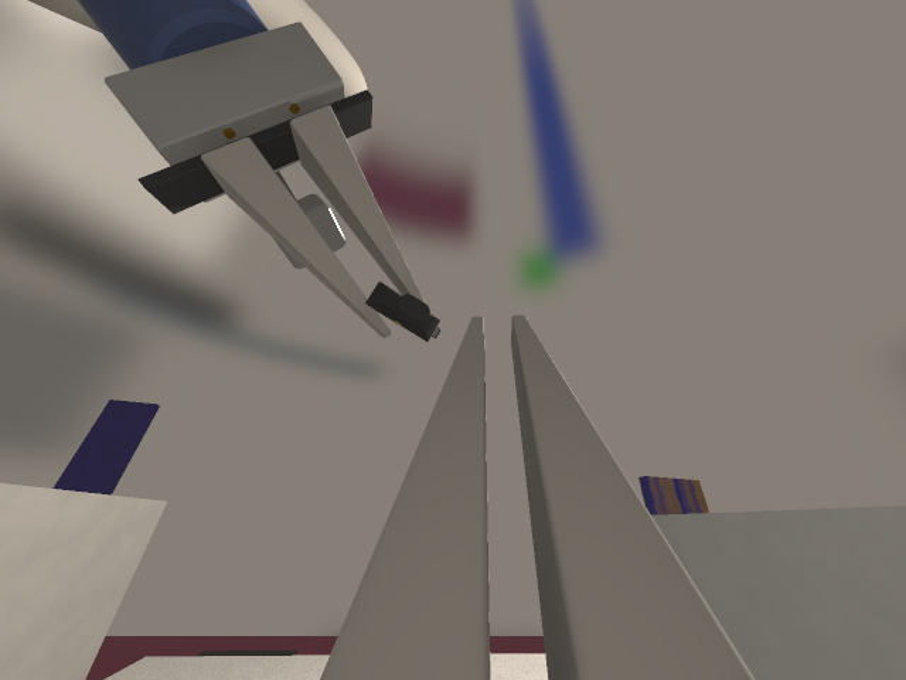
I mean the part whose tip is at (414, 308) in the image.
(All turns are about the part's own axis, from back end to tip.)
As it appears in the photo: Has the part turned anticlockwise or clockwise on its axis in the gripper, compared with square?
anticlockwise

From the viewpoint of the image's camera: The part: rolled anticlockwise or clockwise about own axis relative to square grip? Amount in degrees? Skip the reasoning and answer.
anticlockwise, 24 deg
